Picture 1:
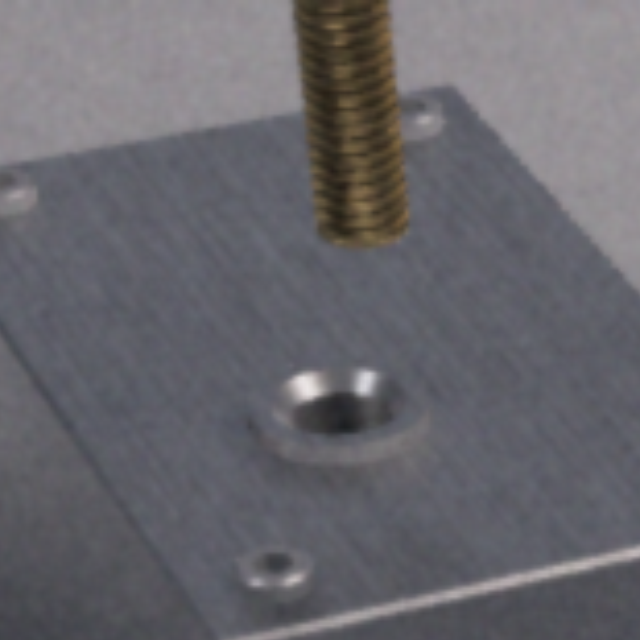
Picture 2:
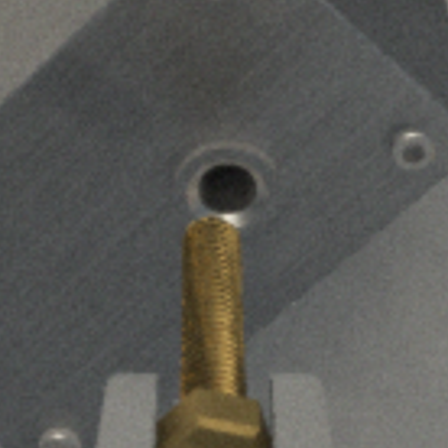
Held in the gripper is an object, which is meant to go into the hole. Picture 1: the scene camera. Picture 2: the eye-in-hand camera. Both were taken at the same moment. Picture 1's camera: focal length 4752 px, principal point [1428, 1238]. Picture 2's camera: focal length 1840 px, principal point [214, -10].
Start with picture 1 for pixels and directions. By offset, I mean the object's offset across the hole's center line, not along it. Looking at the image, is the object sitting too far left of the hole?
No
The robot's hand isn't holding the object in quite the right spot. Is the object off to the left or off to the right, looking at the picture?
It's off to the right.
